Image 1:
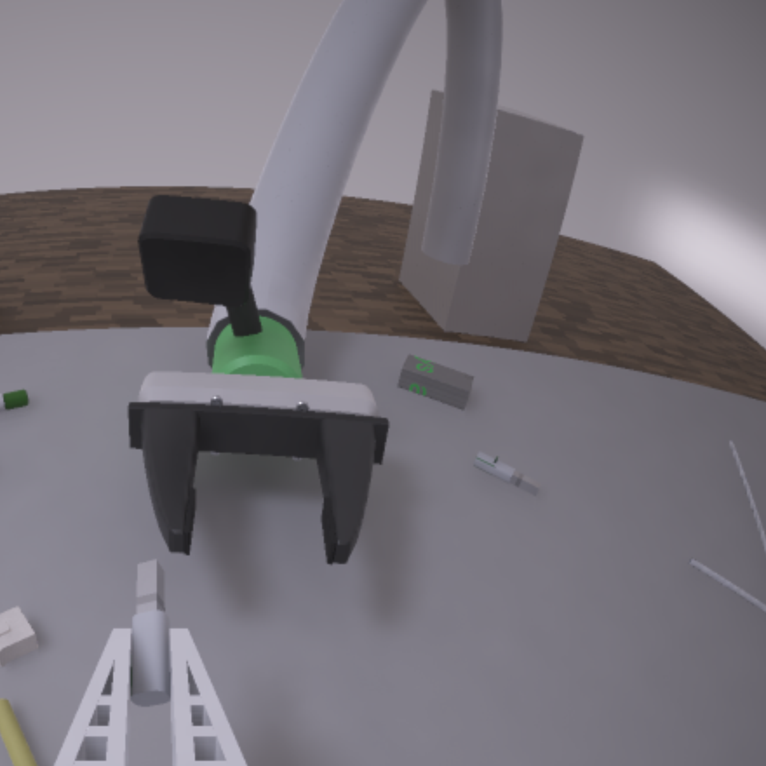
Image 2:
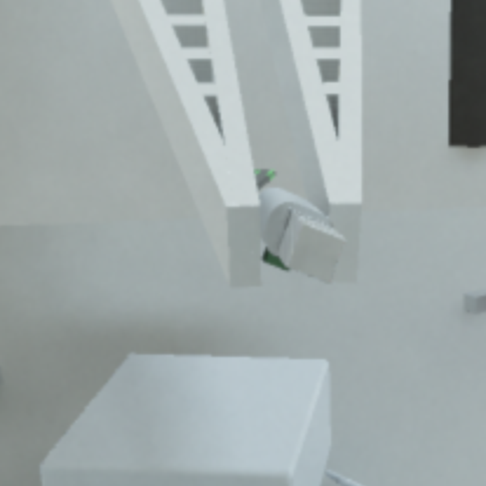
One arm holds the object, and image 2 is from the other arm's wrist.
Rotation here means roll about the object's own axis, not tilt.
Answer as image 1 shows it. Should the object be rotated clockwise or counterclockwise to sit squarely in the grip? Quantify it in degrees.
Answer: 23.1 deg clockwise
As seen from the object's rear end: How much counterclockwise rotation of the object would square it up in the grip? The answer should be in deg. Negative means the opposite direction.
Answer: -23.1
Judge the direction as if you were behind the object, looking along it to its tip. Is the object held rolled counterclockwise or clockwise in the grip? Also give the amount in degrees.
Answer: 23.1 deg counterclockwise
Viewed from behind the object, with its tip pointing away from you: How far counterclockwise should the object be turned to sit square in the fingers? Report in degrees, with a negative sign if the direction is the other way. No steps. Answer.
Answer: -23.1
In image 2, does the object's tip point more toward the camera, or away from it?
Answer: Toward
